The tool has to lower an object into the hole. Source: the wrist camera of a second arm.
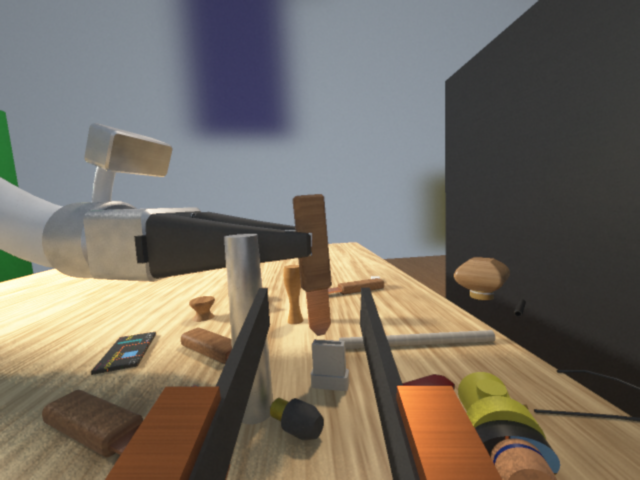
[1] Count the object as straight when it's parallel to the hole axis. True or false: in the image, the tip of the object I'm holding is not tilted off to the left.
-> True
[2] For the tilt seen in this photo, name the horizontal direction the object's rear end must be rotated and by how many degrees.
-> Right, 2°
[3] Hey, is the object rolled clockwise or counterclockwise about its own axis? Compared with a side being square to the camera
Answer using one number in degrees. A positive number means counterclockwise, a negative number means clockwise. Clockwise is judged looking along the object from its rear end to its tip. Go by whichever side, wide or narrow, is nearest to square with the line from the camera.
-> 16
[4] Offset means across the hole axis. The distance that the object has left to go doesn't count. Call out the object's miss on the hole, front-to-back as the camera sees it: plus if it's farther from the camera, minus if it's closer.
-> +12.3 mm
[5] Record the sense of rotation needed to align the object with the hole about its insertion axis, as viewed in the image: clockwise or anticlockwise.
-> clockwise
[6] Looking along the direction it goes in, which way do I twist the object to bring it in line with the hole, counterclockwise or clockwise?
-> Twist it 32° clockwise.
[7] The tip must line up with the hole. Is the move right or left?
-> Right
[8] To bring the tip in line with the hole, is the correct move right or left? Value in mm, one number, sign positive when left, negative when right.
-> -5.2
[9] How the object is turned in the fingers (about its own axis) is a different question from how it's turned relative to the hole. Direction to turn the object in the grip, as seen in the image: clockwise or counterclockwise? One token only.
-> clockwise
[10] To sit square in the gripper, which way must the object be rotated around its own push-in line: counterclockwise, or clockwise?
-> It must be rotated clockwise, by 32 degrees.
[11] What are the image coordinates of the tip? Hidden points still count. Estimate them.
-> [321, 335]
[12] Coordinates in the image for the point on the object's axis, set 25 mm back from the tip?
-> [318, 304]
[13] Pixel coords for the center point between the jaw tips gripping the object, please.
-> [314, 242]
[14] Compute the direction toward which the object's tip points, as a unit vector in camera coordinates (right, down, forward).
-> [0.09, 0.99, 0.11]
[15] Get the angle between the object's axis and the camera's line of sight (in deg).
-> 66 degrees
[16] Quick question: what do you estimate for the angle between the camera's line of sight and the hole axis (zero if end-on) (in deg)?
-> 64 degrees
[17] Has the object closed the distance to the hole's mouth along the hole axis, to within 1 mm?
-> Yes
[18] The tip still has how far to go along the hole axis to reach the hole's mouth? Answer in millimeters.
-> 0.3 mm
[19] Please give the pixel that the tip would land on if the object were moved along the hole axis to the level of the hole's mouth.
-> [321, 335]
